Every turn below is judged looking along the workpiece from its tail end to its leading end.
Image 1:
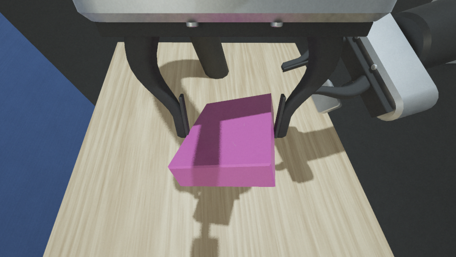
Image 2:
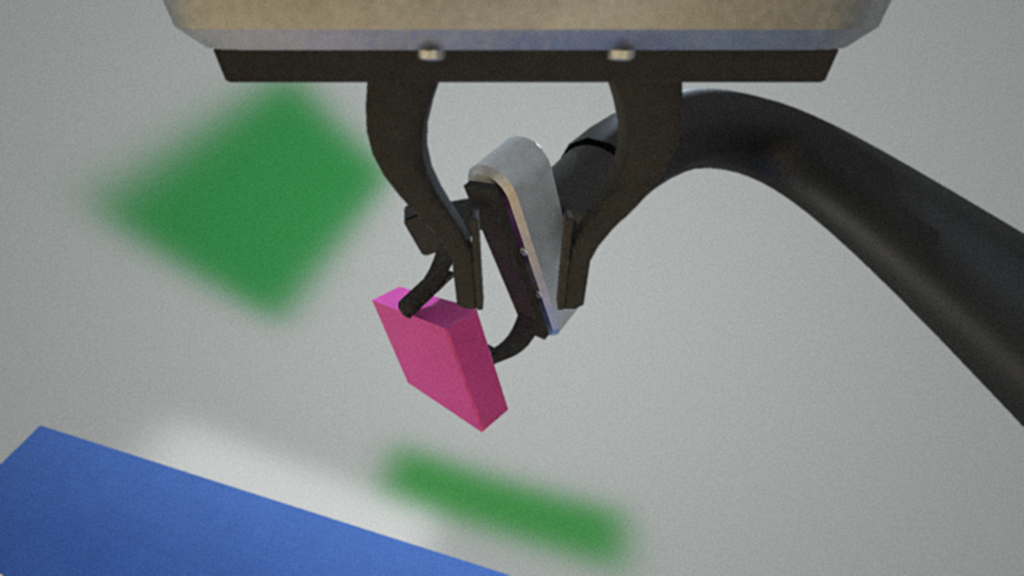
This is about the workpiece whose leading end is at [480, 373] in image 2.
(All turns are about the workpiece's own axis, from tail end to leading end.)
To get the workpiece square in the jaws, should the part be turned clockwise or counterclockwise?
Clockwise

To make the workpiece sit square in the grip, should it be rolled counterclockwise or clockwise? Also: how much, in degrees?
Clockwise, 16 degrees
